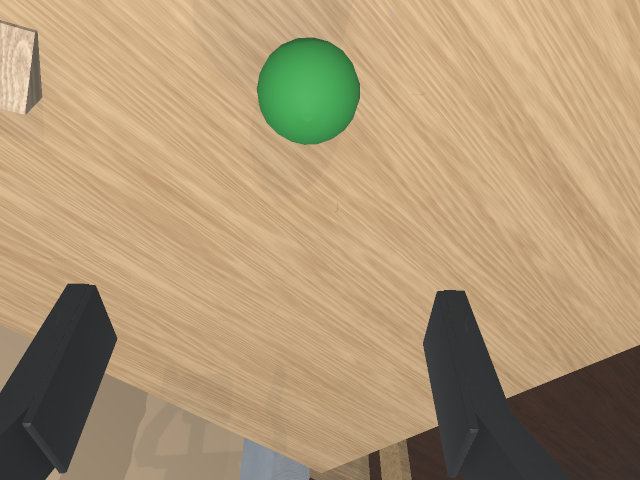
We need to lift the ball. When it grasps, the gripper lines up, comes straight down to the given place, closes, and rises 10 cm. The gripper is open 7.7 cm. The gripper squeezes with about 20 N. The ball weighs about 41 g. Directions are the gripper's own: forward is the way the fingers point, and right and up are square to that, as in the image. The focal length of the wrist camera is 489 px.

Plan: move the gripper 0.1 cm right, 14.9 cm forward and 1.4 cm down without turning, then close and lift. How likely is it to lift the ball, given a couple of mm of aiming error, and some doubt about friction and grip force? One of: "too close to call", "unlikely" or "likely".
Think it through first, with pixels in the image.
Open fingertips: (216, 94) and (374, 97)
Their height above the table: 3.1 cm
Way in: clear.
The fingers overlap it by 2.0 cm from their tips.
Width at the pads: 4.9 cm
Once gripped, the pads press on it about 10° from head-on.
Weight: about 41 g
Center of mass: (308, 92), 0.1 cm horizontally from the middle of where it's gripped
The pads can hold that.
Answer: likely
